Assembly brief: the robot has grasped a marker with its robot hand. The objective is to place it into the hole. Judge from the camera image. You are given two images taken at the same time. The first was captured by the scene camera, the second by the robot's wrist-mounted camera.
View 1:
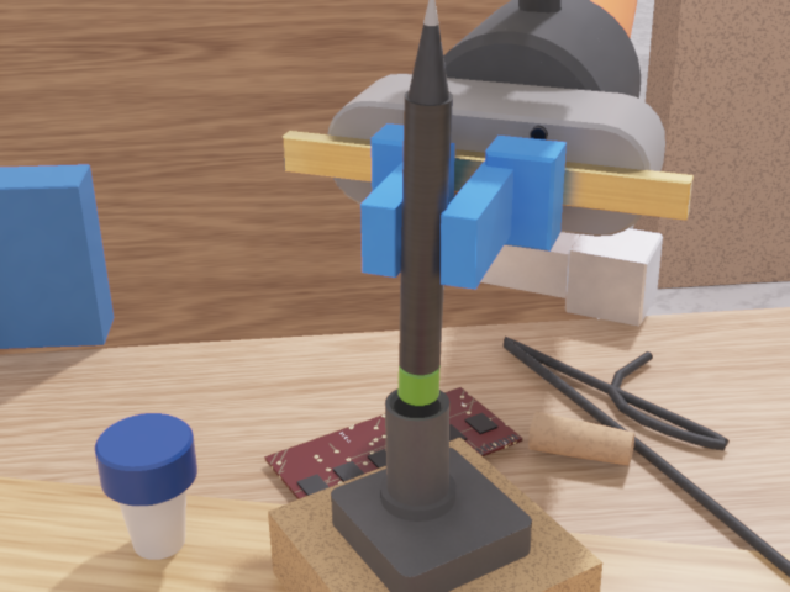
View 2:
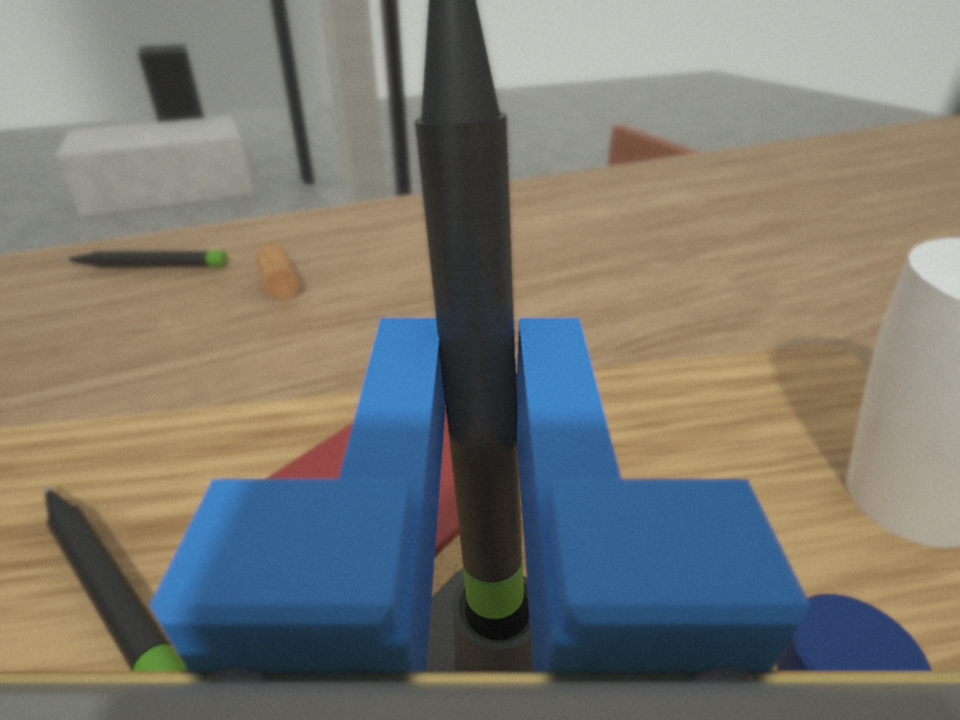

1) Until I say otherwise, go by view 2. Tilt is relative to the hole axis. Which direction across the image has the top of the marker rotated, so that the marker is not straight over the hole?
Left

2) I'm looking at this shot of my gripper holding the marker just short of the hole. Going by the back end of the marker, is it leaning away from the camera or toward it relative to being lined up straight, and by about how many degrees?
Away from the camera, 4°

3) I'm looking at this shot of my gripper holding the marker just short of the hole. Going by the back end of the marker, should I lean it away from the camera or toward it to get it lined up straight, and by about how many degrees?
Toward the camera, 4°

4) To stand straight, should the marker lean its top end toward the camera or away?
toward
